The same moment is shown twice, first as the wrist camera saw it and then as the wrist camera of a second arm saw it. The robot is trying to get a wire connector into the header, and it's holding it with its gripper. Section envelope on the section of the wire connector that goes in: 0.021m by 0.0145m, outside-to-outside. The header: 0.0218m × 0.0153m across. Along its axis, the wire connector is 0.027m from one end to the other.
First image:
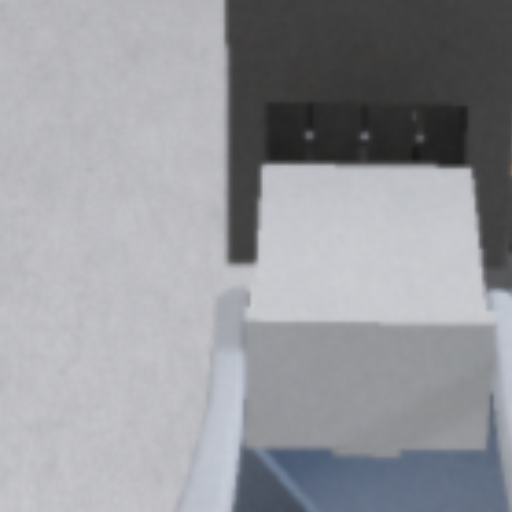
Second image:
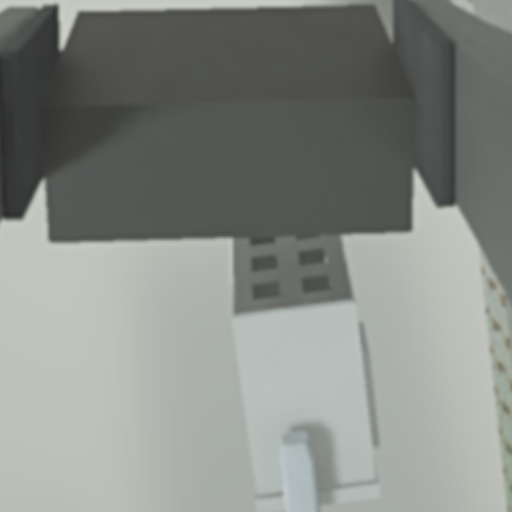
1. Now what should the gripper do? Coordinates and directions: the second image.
Swing the wire connector's rear end 6° left, pivoting on its leading end. Then slide it straight in.
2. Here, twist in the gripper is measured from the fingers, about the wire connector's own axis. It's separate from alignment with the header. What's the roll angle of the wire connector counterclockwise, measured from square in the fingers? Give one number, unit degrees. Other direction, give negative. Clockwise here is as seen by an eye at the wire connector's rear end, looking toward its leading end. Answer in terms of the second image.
0
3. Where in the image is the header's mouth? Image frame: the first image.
[364, 167]
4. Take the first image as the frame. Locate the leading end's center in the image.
[365, 223]
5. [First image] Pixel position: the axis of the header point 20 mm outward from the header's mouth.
[367, 256]
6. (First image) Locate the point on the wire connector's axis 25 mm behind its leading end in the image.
[368, 375]
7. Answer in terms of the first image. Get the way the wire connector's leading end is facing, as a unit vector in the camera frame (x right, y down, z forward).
[-0.02, -0.55, 0.83]
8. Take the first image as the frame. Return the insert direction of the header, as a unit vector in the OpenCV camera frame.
[-0.02, -0.46, 0.89]
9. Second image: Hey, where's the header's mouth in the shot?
[284, 169]
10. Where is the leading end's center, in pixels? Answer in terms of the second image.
[287, 259]
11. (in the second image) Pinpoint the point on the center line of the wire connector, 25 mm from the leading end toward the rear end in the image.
[309, 429]
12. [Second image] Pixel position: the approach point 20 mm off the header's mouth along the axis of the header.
[285, 314]
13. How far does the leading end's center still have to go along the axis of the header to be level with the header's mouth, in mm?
12 mm
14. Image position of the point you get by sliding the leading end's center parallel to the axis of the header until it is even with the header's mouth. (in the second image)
[287, 169]
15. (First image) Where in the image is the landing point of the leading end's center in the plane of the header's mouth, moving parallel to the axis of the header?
[363, 169]
